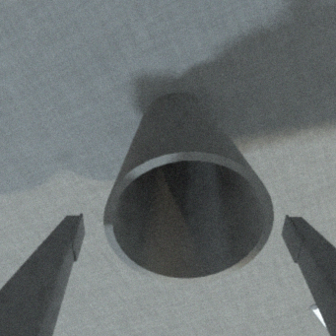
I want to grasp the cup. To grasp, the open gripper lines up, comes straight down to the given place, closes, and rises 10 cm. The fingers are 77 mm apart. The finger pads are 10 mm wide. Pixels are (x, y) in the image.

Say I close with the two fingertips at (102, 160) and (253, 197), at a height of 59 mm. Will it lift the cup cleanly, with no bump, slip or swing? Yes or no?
Yes
